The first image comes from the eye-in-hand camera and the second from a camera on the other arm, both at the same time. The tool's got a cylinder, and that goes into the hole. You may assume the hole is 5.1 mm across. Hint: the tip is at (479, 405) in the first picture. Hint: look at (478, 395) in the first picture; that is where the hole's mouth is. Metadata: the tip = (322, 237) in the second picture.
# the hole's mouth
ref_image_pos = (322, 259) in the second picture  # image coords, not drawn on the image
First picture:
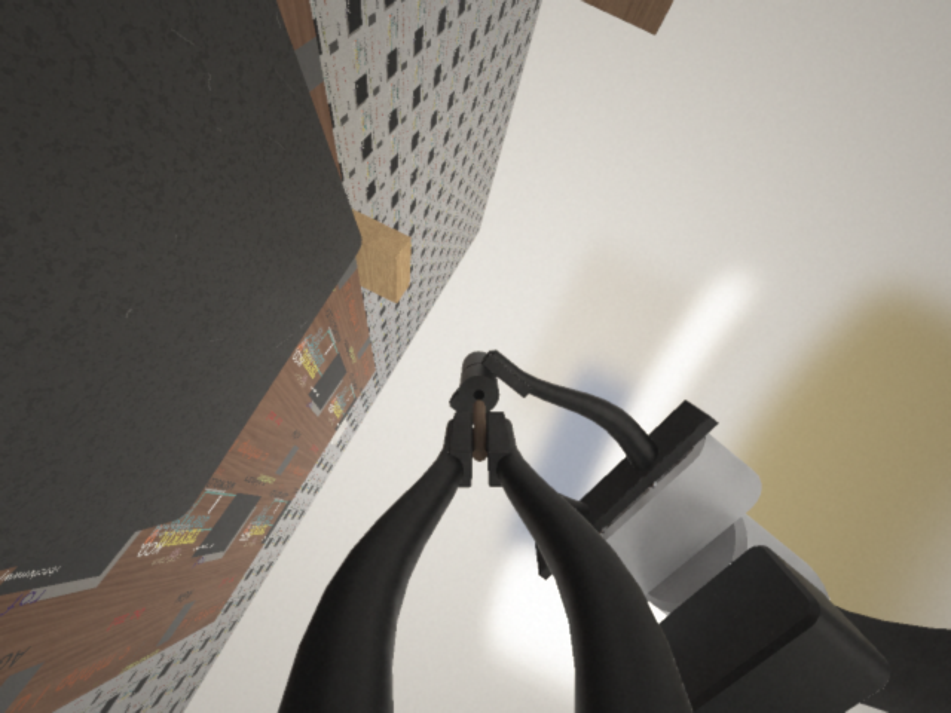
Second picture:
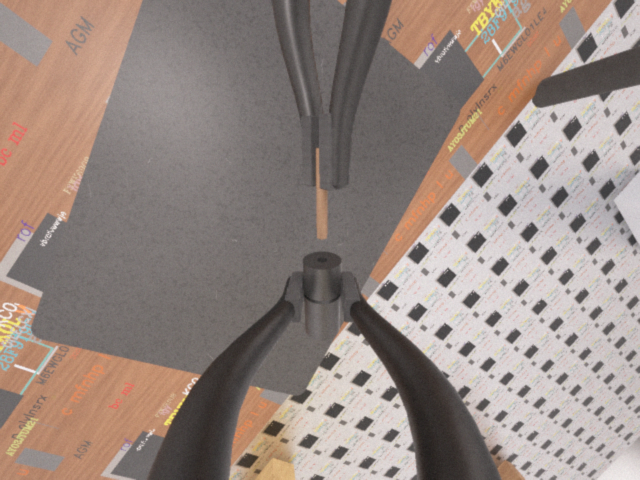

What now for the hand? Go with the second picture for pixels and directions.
It's lined up and straight, so slide it straight in.
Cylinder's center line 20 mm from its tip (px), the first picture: (479, 427)
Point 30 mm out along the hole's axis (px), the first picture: (479, 425)
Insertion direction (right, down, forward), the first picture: [0.01, -0.28, 0.96]
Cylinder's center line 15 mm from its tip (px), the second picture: (321, 205)
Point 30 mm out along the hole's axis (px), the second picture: (321, 198)
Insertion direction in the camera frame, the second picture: [0.01, 0.92, 0.39]
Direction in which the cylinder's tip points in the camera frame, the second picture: [0.01, 0.92, 0.39]
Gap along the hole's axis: 11.7 mm
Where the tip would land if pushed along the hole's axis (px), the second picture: (322, 259)
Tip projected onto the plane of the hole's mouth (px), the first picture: (478, 395)
